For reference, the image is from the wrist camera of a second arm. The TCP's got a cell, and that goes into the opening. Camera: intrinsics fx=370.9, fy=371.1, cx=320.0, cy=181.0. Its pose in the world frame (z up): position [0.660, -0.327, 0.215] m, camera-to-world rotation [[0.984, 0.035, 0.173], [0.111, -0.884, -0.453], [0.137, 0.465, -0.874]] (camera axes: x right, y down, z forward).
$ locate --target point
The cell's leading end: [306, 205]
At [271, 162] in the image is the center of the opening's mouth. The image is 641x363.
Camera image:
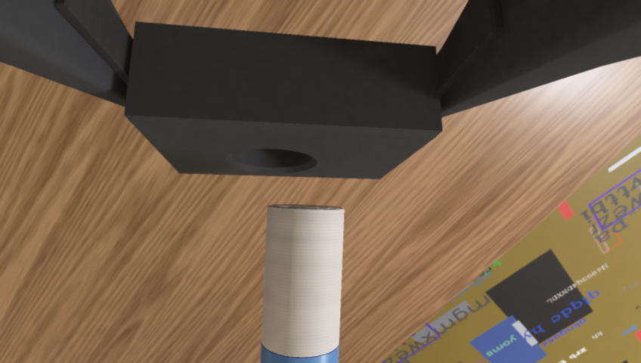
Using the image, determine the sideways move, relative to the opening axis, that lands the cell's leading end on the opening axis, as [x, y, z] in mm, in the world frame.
[-6.2, -4.9, -5.8]
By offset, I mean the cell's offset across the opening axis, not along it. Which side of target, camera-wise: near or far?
Near.
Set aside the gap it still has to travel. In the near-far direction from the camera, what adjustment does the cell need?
Move it farther from the camera.
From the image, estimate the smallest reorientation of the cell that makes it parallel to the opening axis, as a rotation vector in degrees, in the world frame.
[-11, 0, 1]
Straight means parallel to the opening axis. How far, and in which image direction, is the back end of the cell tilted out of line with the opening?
2° to the left
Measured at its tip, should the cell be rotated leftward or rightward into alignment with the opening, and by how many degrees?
Leftward, 2°
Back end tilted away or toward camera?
away
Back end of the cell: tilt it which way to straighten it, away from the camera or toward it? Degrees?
Toward the camera, 11°
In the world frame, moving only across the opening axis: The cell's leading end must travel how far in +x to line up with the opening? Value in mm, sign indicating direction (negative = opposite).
-6.2
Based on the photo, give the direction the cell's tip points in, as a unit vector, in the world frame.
[0.01, 0.87, -0.49]
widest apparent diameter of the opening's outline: 81 px
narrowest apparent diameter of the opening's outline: 22 px
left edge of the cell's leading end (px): [267, 204]
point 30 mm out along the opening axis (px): [268, 313]
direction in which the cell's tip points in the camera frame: [0.04, -1.00, 0.03]
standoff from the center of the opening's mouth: 10.1 mm
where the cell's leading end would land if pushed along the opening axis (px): [306, 153]
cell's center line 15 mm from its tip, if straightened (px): [305, 289]
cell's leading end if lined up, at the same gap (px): [270, 210]
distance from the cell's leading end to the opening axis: 9.8 mm
